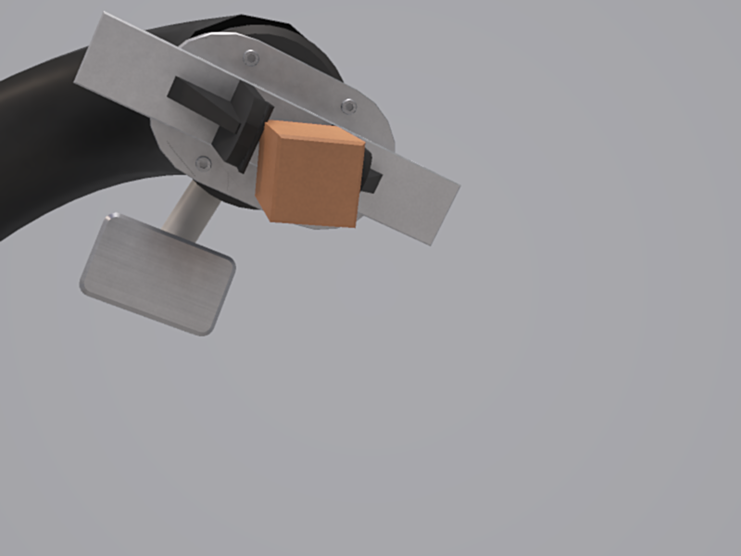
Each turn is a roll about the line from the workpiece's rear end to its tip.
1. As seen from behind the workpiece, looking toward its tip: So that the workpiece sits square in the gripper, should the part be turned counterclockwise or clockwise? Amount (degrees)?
19.8° counterclockwise

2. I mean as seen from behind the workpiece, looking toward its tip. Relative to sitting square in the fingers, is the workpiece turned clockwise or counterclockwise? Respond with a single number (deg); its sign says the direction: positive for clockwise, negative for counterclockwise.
19.8

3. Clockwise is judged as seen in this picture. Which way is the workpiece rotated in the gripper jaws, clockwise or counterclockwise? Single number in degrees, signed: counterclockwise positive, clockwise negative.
19.8

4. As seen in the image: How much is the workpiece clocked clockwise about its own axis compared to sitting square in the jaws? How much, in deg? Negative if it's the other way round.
-19.8
